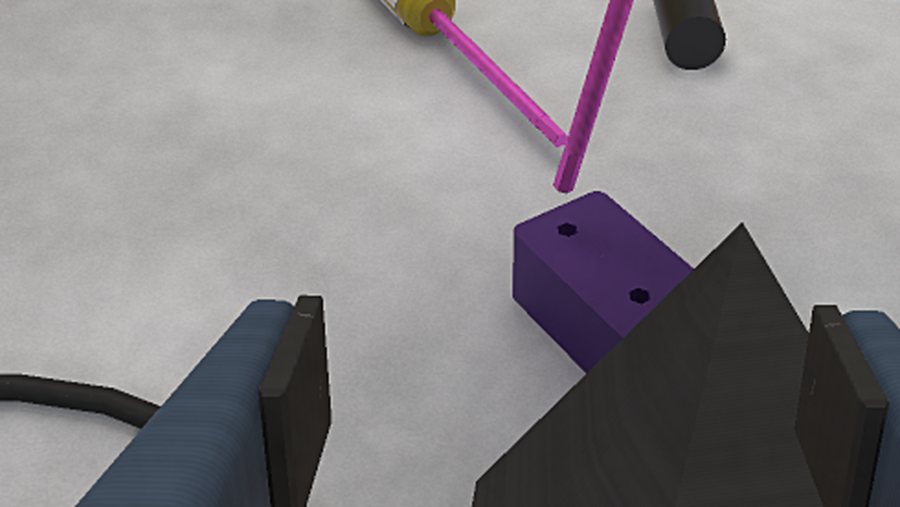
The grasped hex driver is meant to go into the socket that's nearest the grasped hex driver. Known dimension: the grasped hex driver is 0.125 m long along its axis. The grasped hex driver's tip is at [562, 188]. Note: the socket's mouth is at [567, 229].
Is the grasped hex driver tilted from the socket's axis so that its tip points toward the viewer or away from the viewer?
Toward

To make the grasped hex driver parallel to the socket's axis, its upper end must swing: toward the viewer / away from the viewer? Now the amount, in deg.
10° toward

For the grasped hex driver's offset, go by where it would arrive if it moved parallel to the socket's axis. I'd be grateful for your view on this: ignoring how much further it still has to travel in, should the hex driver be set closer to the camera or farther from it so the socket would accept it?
closer

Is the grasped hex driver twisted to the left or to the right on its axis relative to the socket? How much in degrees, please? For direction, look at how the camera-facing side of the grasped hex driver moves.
Hard to tell from this view: somewhere between 7° right and 40° right. A closer look or another angle would help.

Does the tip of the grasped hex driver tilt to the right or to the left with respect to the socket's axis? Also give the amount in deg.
13° left

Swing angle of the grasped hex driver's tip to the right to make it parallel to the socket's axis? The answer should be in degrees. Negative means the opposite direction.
+13

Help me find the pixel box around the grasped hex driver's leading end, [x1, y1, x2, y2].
[553, 183, 572, 194]

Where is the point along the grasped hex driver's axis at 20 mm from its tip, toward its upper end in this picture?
[587, 111]

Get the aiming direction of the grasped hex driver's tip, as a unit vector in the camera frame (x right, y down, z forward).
[-0.24, 0.79, 0.56]

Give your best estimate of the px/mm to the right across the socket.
4.3

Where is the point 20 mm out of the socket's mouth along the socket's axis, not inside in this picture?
[571, 161]

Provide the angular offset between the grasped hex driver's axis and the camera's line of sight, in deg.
62

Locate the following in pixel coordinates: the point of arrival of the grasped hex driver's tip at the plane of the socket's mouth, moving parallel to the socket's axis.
[560, 223]

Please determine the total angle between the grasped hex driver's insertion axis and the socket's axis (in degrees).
16
